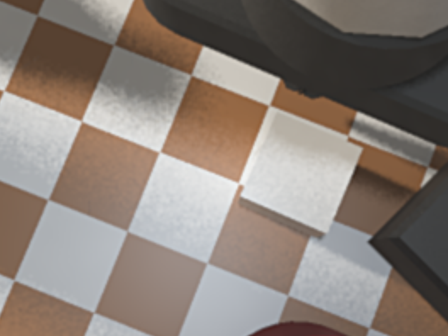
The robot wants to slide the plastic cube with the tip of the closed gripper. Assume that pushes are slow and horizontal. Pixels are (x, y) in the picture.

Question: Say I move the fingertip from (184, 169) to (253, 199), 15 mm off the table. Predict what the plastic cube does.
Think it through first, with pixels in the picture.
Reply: In the picture, it goes mostly right.
The center of mass is at (297, 177).
The push's line passes below the center of mass.
Pushing right, below the center of mass, turns it counterclockwise.
Answer: It slides, and turns counterclockwise by about 25° (seen from above).
